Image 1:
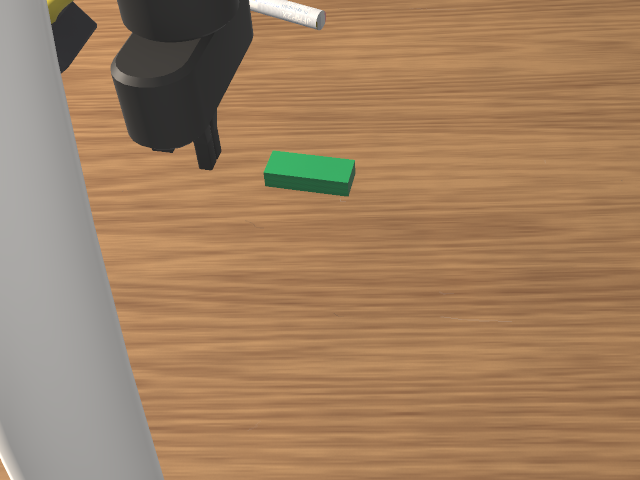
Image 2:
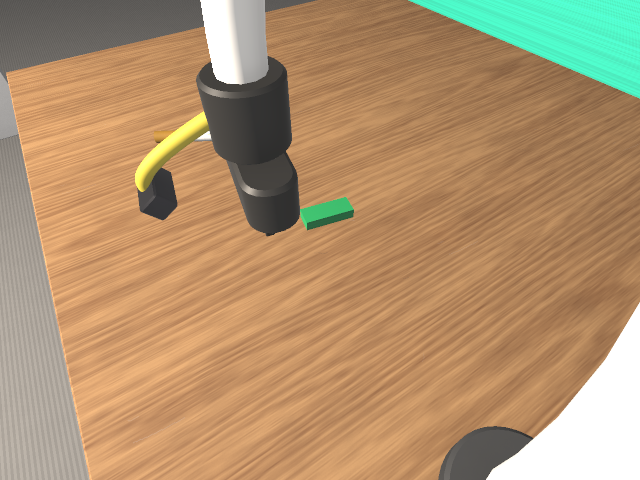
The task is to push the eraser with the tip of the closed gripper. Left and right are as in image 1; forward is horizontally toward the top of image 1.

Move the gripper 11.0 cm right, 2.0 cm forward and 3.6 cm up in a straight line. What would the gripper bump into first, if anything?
Nothing
